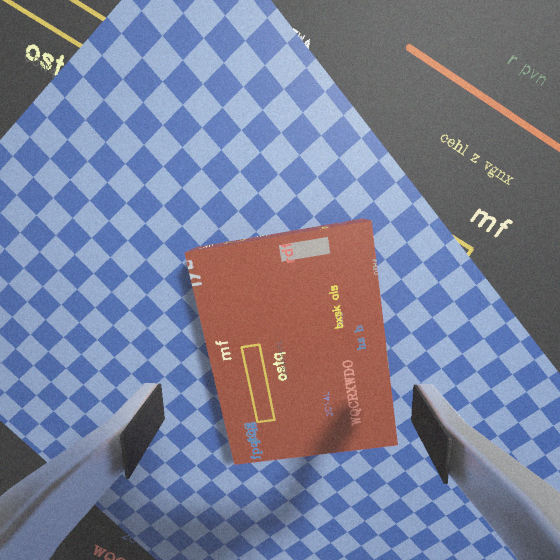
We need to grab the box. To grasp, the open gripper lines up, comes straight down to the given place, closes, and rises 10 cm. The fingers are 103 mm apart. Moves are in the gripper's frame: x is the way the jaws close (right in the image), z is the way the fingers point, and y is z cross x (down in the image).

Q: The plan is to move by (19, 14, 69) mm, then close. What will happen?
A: A finger hits the box on the way in.

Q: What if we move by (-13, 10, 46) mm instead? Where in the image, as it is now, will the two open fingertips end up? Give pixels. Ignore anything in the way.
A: (172, 370) and (358, 370)

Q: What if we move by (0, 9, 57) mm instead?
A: (200, 360) and (378, 360)

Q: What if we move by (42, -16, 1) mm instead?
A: (261, 364) and (521, 364)

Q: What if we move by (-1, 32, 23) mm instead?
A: (183, 432) and (389, 434)

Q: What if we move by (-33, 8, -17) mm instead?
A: (64, 443) and (333, 446)

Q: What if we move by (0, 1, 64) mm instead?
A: (202, 342) and (376, 342)

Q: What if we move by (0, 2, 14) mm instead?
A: (174, 387) and (401, 388)

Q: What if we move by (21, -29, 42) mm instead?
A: (227, 306) and (430, 304)
